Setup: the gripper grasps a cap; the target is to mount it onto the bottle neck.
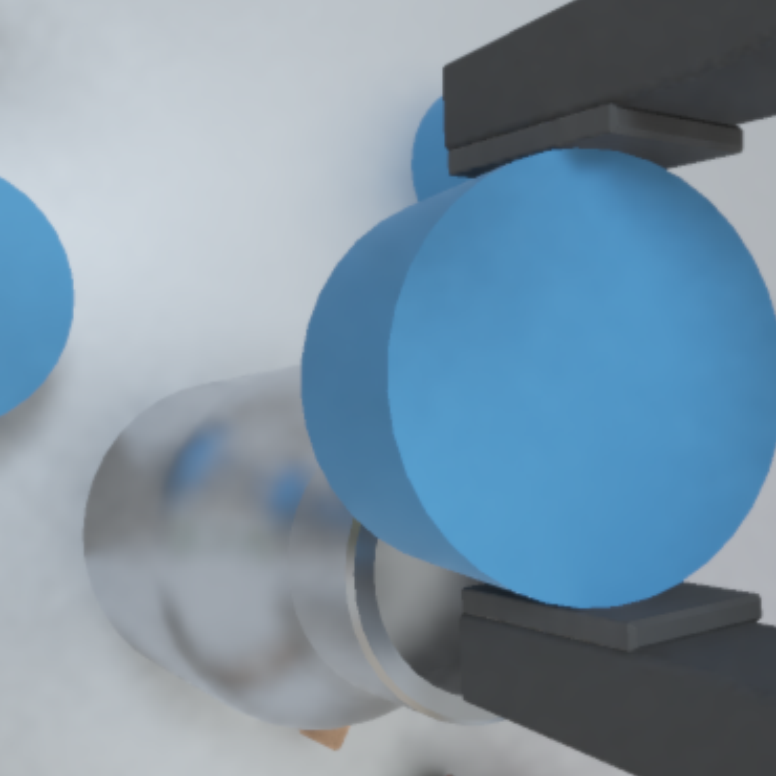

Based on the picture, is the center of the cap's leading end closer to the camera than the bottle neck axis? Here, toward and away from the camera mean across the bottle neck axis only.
yes

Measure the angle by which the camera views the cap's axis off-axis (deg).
27

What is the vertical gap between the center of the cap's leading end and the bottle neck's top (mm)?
5.4

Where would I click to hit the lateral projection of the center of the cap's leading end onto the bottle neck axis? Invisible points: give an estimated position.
[514, 571]

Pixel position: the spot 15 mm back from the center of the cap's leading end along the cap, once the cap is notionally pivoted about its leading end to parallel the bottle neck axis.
[564, 369]

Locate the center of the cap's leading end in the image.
[476, 380]

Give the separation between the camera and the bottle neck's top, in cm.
12.3 cm

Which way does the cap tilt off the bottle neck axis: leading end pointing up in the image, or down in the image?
up

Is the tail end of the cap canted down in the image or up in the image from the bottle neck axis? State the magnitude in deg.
3° down

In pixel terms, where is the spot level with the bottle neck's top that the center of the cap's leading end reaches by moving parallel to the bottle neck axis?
[449, 384]

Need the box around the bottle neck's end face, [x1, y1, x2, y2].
[354, 419, 603, 720]

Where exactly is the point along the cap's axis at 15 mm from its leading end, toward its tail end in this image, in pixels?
[550, 377]

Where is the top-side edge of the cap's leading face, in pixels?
[481, 196]

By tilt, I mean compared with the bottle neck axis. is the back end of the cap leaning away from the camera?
no

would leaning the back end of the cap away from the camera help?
yes

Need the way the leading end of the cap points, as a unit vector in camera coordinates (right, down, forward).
[-0.33, 0.04, 0.94]

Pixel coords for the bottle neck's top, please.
[486, 567]

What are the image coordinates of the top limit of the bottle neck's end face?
[486, 419]
